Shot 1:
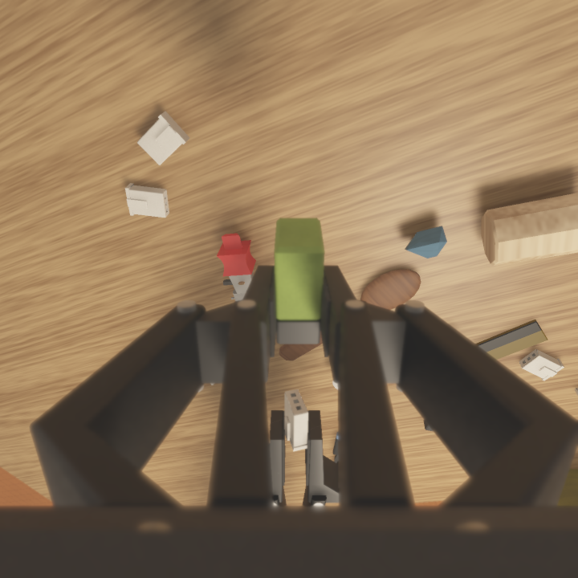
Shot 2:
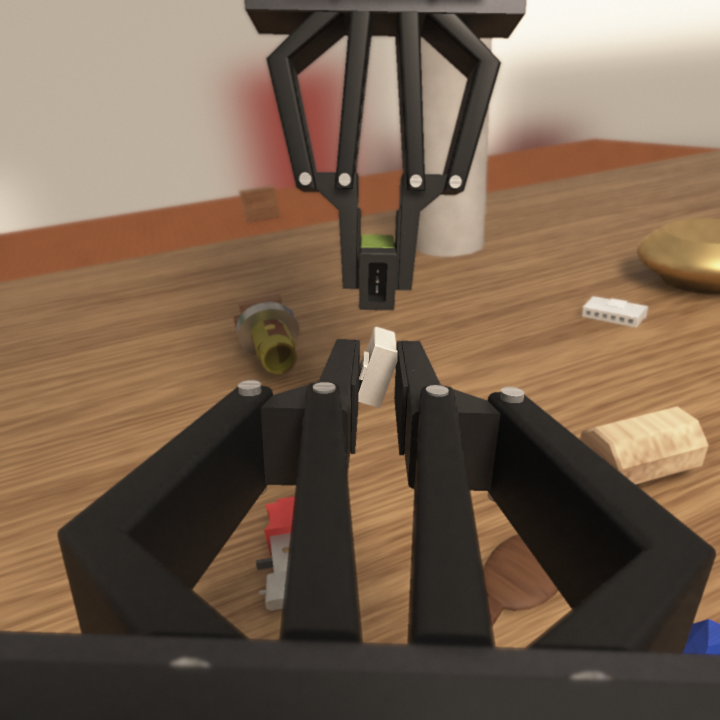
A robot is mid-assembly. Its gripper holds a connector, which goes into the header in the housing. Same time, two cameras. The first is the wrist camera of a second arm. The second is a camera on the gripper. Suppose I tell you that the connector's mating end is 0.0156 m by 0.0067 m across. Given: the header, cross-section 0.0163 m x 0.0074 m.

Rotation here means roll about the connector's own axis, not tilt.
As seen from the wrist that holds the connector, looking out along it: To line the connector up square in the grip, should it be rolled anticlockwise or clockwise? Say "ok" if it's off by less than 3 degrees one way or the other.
anticlockwise
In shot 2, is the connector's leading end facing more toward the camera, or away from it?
away
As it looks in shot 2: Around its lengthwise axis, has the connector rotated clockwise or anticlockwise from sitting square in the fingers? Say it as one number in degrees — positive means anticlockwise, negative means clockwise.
-17
